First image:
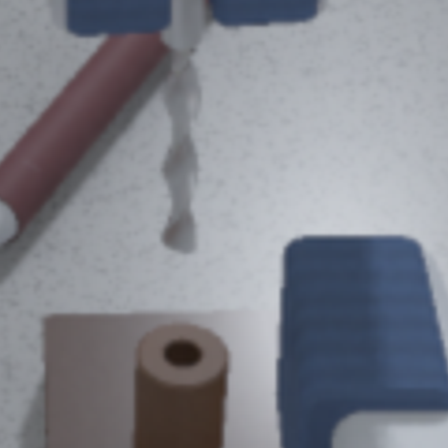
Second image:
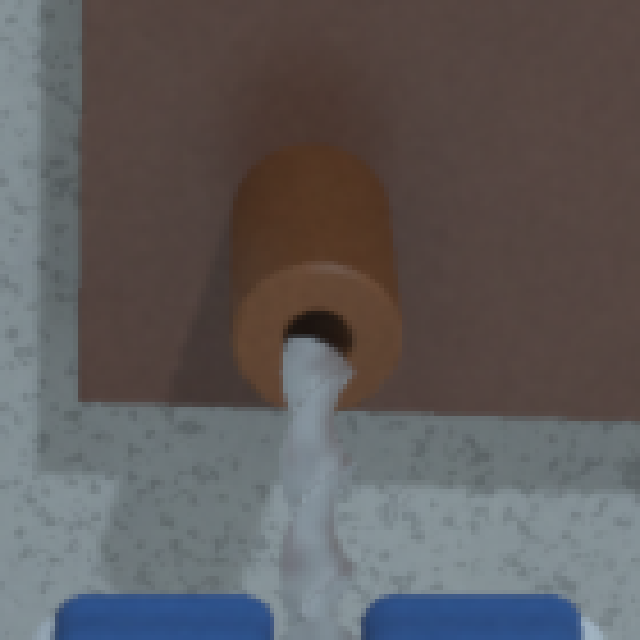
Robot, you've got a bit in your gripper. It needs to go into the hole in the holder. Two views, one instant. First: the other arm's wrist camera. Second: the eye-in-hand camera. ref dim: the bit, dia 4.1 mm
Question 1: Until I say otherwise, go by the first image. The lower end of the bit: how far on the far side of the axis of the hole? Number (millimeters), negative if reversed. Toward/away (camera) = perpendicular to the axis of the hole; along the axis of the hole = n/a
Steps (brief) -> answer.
The first image: leading end at (178, 246), hole at (182, 353)
The second image: leading end at (317, 356), hole at (317, 343)
Let g be the gap along the axis, d the offset away from the first image's camera, and s the offset to the right in the first image
s ≈ -1.1 mm
In the first image it looks 11.9 mm out along the axis: 0.71 g + 0.7 d = 11.9
In the second image it looks 0.8 mm out along the axis: 0.46 g - 0.87 d + 0.18 s = 0.8
Solving: g = 11.8 mm, d = 5.1 mm
So: 5.1
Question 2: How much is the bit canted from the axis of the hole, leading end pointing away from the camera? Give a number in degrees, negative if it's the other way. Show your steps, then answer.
If it were straight, the bit would be seen about 48° from end-on
It's seen about 46° from end-on
Its back end leans 48 - 46 = 2° nearer to the camera, so its leading end points further from the camera
So: 2
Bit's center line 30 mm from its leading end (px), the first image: (182, 33)
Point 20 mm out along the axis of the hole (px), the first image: (189, 220)
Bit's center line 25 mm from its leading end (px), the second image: (317, 600)
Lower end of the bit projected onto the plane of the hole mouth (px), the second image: (313, 267)
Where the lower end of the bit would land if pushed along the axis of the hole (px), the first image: (174, 321)
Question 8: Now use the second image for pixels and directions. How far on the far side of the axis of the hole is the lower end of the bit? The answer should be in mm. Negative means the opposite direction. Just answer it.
-5.2
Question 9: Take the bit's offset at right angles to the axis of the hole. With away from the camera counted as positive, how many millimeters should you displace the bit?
5.2 mm
